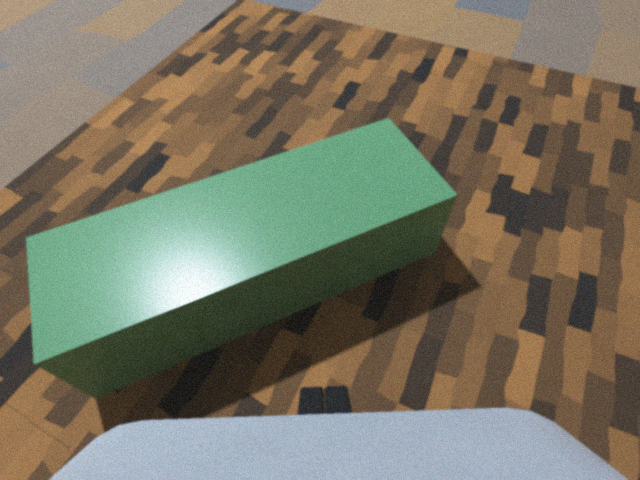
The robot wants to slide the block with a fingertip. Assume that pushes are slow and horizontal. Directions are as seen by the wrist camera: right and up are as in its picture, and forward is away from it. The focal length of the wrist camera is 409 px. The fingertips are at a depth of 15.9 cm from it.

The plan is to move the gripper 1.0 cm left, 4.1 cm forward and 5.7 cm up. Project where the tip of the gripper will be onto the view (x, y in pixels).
(303, 249)

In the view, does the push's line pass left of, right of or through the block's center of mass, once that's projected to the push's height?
Right of it

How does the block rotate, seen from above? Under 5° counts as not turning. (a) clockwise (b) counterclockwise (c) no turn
b
